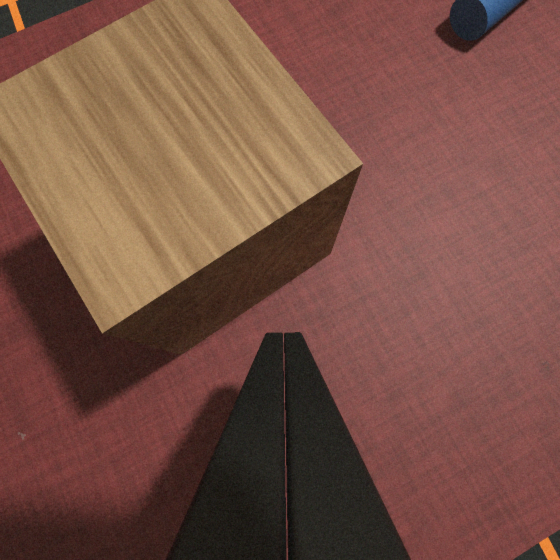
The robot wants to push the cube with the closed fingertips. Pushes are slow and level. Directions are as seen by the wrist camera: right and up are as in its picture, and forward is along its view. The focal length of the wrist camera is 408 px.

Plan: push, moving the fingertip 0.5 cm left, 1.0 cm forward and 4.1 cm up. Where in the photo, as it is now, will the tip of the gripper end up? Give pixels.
(263, 193)

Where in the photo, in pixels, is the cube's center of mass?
(191, 195)

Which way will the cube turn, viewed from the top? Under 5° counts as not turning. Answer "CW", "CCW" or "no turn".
CCW

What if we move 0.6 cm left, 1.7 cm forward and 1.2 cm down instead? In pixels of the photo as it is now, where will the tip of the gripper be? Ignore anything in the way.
(261, 385)

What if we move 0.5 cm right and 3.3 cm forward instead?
(299, 334)

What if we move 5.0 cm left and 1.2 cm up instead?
(77, 302)

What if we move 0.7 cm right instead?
(310, 353)

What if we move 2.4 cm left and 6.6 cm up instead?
(183, 81)
